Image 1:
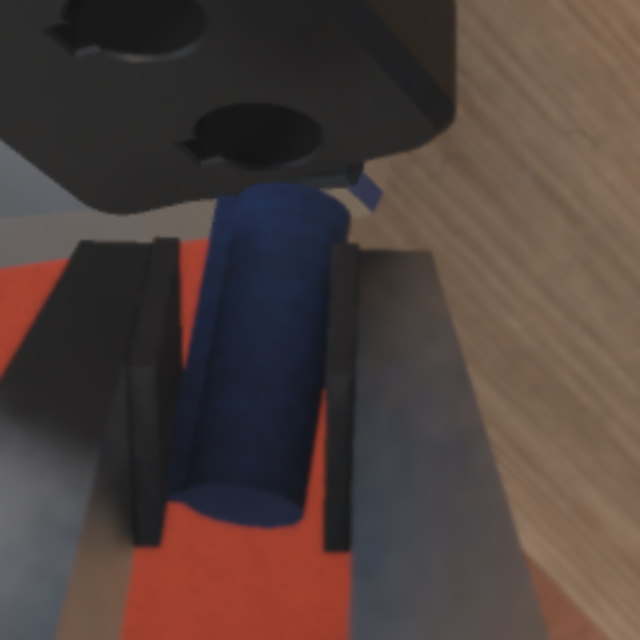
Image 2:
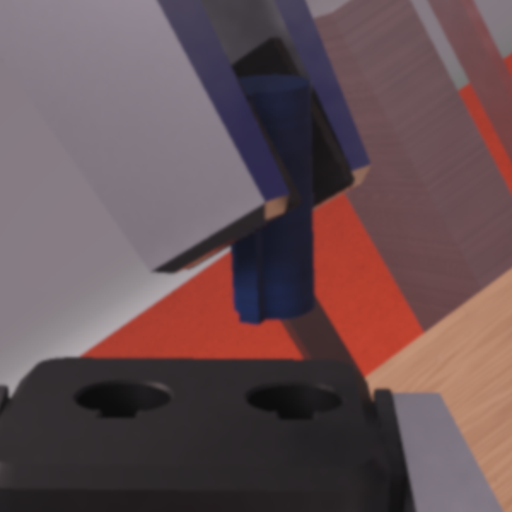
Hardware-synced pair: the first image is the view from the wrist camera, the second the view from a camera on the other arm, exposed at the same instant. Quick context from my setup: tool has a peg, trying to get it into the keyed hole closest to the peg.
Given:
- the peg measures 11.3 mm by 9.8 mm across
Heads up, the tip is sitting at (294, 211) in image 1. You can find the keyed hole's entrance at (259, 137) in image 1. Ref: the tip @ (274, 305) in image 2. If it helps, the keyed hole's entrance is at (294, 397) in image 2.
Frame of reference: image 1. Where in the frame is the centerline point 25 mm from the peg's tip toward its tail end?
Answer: (245, 491)
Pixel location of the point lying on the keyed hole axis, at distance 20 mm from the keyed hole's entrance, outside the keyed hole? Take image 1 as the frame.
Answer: (248, 343)
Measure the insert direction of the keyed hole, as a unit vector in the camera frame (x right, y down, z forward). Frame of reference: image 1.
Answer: [0.02, -0.89, 0.46]
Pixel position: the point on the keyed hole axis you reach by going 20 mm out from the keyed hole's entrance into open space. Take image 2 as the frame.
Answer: (297, 229)
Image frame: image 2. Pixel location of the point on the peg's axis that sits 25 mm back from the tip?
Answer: (266, 95)
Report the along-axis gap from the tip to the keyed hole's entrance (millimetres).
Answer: 10 mm
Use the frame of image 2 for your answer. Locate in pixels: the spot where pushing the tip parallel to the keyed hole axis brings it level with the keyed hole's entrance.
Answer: (273, 382)
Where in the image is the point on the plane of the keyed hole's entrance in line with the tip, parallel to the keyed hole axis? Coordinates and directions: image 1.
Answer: (298, 111)
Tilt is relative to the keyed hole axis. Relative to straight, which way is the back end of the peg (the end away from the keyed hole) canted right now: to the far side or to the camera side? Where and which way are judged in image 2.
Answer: Camera side
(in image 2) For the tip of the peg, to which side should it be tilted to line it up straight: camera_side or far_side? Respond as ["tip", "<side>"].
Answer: ["tip", "camera_side"]
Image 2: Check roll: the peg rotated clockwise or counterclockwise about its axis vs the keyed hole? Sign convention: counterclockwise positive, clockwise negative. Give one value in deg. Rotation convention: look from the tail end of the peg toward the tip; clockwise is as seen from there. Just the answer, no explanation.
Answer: -28
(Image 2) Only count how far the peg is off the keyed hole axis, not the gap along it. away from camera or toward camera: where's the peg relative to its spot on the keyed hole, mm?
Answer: away from camera, 5 mm
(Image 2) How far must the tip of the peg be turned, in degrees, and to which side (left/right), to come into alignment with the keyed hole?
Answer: 3 degrees, left
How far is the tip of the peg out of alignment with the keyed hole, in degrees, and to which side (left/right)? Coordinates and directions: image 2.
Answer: 3 degrees, right
